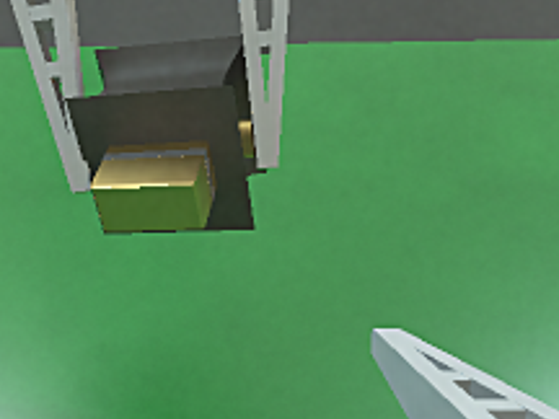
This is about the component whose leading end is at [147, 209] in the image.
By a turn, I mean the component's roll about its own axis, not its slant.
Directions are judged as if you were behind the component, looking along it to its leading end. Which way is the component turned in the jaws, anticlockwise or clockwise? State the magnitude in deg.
Clockwise, 1 degree
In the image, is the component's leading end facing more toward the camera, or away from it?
Toward
